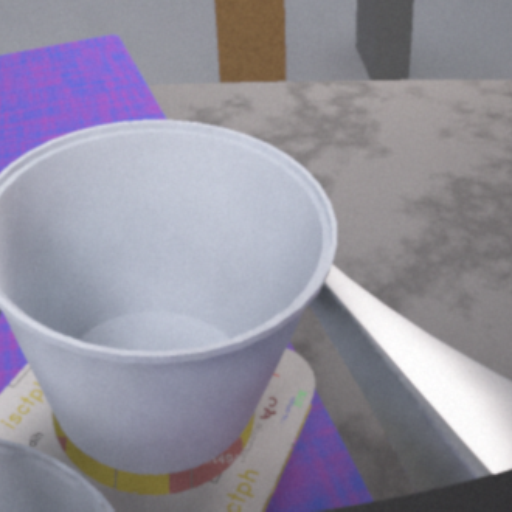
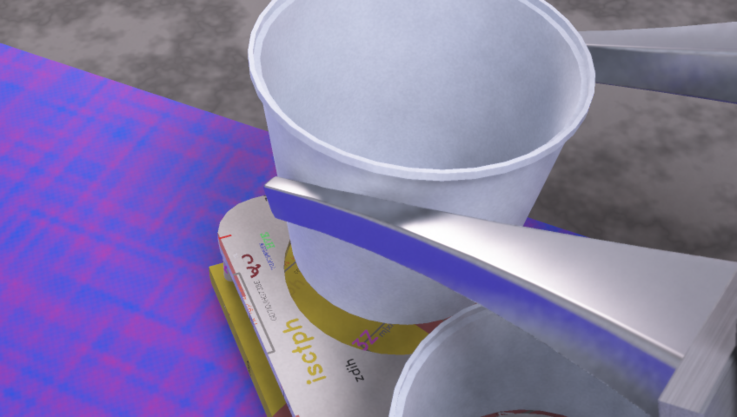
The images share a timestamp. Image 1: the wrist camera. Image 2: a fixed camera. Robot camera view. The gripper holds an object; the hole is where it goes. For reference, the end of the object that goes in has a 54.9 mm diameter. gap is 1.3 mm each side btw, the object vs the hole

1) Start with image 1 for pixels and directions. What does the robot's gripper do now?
It's lined up and straight, so slide it straight in.
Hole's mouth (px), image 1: (153, 405)
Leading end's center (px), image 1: (154, 385)
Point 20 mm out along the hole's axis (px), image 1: (153, 363)
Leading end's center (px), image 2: (397, 239)
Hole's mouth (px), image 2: (391, 266)
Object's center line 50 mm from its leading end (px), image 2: (417, 89)
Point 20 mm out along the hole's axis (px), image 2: (398, 215)
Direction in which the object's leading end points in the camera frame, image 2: [-0.06, 0.69, 0.72]
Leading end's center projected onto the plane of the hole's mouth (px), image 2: (393, 267)
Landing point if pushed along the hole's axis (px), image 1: (153, 407)
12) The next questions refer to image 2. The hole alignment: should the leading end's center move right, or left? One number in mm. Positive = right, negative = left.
-0.6
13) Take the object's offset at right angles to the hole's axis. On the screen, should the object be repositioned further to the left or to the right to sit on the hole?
It should be repositioned further to the left.
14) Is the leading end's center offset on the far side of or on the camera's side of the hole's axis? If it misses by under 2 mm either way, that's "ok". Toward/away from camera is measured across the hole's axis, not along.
ok
